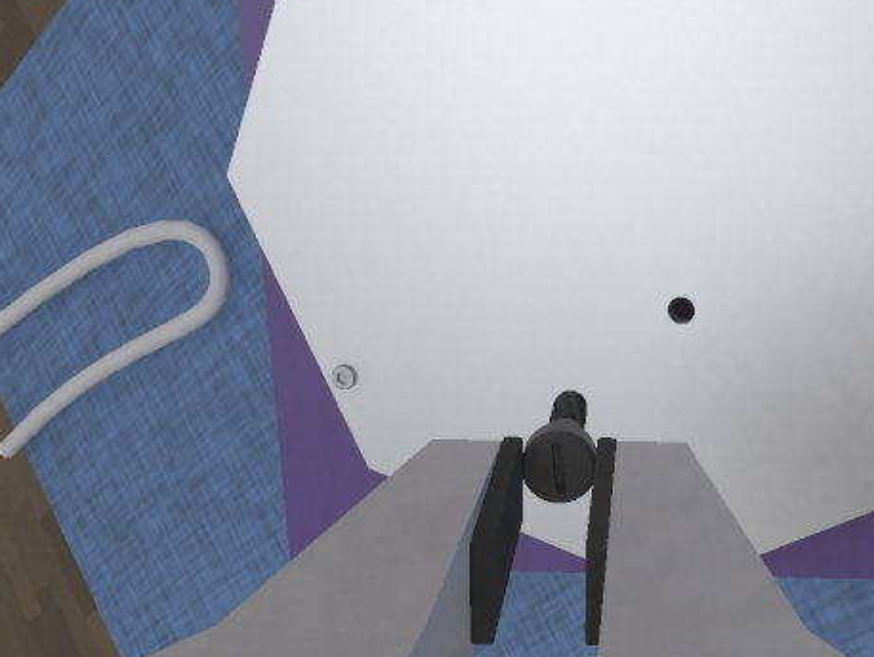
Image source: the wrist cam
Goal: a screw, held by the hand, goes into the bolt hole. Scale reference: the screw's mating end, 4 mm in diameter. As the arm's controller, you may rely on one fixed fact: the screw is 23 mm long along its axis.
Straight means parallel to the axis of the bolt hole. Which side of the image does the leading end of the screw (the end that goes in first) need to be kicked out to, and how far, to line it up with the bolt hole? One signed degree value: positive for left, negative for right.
-12°
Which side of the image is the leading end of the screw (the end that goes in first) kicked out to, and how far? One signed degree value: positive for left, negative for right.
12°
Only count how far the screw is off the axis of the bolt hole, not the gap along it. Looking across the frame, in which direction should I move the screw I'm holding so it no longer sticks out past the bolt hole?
To the right.
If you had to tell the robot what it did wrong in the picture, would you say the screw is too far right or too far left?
I'd say it's too far left.
